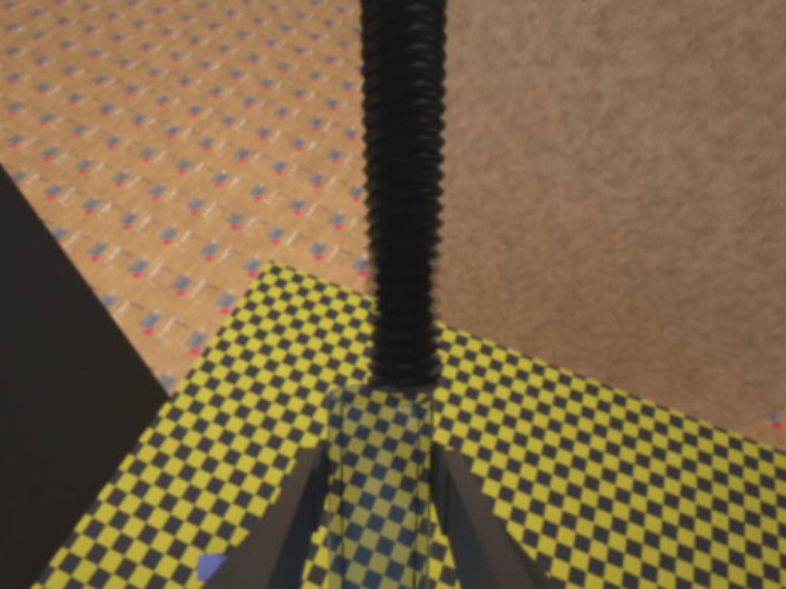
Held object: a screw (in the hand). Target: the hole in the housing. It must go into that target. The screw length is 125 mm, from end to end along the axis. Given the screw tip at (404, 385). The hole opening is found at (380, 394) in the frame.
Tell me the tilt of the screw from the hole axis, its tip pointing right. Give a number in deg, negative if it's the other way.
1
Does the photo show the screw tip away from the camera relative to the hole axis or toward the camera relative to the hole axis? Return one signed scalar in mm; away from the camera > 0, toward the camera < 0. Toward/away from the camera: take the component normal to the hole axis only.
1.2
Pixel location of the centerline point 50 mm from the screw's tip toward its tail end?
(403, 181)
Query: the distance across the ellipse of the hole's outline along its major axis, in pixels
80 px
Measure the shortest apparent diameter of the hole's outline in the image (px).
18 px
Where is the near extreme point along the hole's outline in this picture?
(379, 404)
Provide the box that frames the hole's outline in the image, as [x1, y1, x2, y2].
[340, 386, 420, 404]
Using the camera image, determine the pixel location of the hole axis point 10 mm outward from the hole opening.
(380, 355)
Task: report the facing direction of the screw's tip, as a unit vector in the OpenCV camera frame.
[0.02, 0.99, 0.16]
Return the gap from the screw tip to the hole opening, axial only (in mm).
2.0 mm
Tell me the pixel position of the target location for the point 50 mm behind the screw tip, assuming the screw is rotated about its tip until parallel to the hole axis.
(408, 181)
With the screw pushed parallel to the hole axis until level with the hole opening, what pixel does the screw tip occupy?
(403, 393)
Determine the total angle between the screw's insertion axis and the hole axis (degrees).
1°
